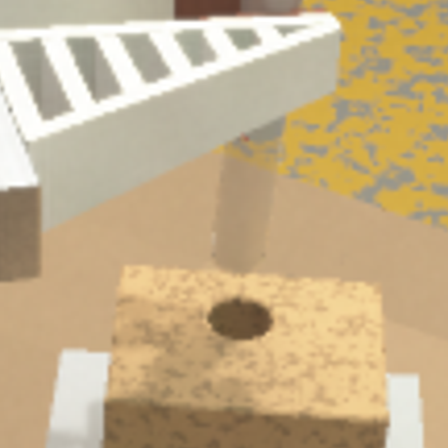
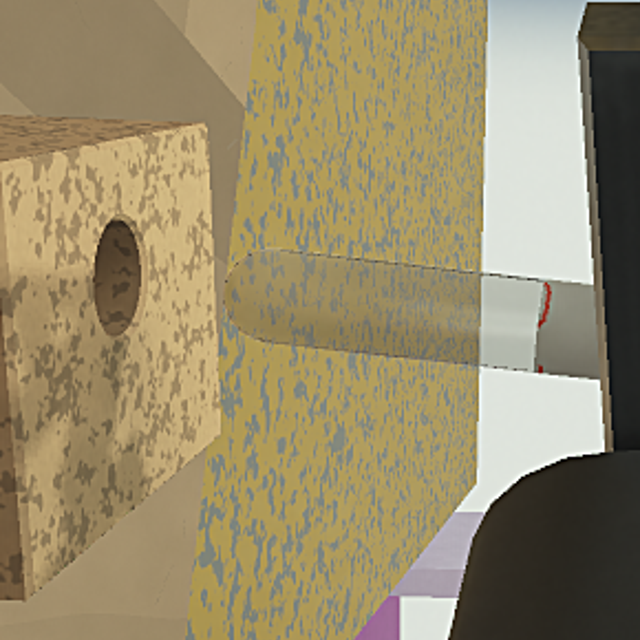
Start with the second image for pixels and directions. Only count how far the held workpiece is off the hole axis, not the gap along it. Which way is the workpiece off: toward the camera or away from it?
Toward the camera, 1.4 mm.
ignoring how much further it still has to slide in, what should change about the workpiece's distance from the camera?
make it farther
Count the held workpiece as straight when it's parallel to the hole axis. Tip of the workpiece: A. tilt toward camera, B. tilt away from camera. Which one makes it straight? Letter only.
B
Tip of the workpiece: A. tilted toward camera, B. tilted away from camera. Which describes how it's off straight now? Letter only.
A
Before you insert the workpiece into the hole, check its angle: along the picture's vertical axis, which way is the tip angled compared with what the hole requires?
Up
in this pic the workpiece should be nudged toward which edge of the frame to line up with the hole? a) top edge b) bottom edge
a
